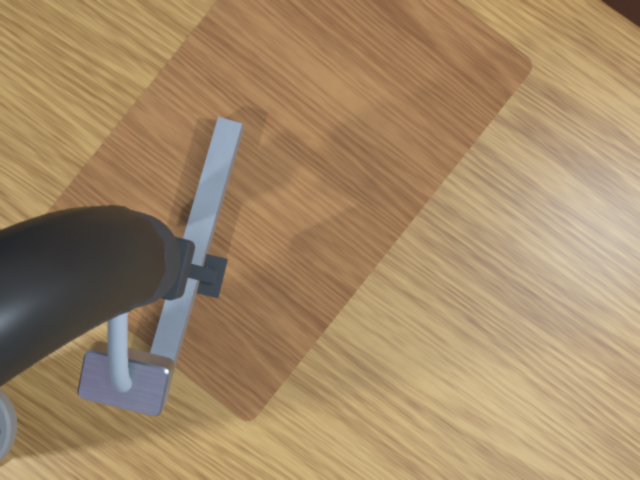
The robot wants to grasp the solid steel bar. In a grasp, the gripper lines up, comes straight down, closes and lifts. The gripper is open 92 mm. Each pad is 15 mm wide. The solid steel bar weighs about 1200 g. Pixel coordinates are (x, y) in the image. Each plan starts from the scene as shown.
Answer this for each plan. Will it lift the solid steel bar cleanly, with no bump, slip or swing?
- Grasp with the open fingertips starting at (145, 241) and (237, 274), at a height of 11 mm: Yes
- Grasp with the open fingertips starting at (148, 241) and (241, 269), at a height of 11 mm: Yes
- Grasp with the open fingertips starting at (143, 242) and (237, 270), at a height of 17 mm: Yes
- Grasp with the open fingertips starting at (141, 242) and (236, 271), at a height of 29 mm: No
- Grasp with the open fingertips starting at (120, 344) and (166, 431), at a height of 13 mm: No
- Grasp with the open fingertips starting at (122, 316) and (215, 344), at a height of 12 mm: No
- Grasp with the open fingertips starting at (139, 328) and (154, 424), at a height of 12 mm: No
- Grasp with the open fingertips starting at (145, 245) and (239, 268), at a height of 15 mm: Yes
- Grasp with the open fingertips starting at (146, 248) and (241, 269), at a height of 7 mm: Yes
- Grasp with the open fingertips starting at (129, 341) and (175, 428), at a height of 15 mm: No
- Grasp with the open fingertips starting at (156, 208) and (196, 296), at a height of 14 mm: No
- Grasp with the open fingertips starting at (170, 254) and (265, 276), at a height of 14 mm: Yes
